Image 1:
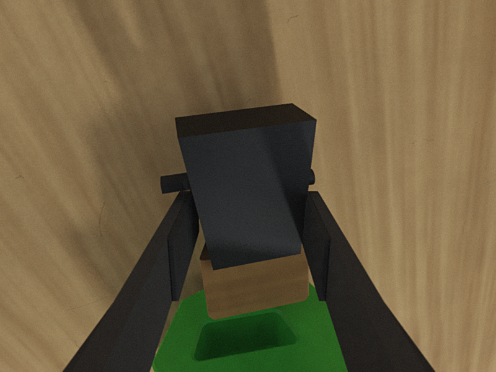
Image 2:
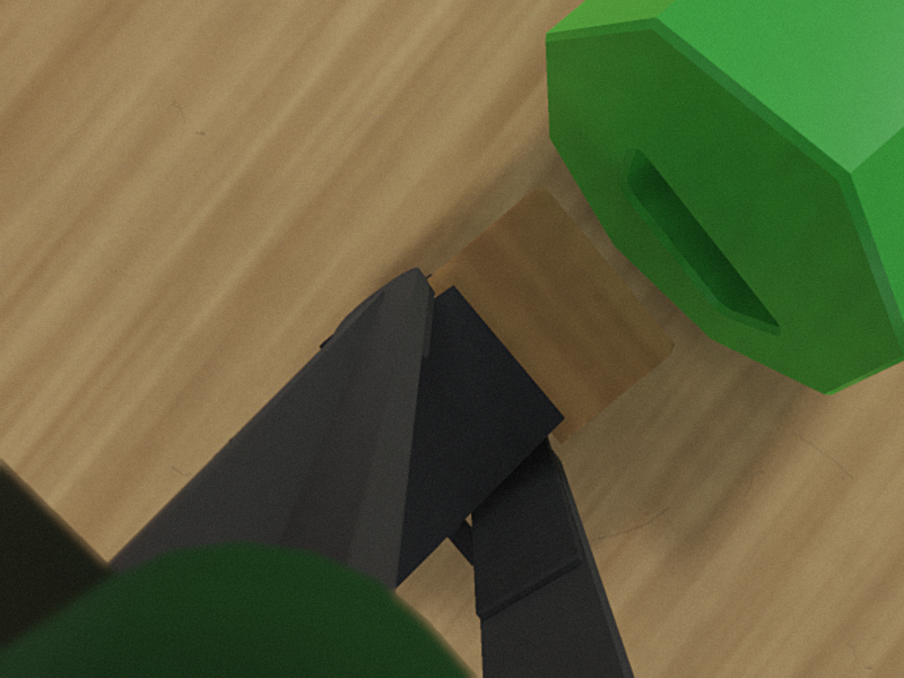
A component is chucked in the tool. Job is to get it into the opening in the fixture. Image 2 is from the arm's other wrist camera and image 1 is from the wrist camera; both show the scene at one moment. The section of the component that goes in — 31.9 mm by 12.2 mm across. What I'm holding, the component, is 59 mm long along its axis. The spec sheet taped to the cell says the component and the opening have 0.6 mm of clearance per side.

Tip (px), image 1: (256, 297)
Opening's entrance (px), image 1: (243, 332)
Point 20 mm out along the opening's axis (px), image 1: (239, 289)
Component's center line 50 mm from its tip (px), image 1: (244, 151)
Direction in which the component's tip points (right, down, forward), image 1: [0.07, 0.90, 0.43]
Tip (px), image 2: (603, 267)
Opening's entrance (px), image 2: (688, 246)
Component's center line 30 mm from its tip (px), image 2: (454, 390)
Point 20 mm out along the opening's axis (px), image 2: (589, 332)
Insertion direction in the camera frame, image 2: [0.76, -0.65, 0.05]
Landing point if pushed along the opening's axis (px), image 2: (656, 221)
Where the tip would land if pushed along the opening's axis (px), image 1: (257, 319)
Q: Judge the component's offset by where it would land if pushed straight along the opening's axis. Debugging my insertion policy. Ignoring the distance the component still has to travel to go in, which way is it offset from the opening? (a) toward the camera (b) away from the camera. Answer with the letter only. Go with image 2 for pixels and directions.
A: b
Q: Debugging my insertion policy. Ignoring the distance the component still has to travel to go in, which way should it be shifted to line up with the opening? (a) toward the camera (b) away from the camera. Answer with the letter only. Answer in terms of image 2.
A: a
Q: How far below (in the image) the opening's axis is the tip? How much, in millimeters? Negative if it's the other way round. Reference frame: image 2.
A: -6.0
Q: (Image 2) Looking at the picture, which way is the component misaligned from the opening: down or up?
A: Up
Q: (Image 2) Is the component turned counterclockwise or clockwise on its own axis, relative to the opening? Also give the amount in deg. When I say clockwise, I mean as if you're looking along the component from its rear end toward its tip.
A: Counterclockwise, 3°
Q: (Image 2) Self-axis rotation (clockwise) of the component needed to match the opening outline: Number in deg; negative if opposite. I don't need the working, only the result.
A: 3
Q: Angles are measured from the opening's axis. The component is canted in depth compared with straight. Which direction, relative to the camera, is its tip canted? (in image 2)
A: Toward the camera
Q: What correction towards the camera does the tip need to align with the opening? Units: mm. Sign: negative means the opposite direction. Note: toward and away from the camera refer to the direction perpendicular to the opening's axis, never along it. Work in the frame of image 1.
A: 4.3
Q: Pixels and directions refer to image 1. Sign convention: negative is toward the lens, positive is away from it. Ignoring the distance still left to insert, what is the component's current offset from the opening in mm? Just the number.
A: 4.3
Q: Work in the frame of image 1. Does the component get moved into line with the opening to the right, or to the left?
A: left
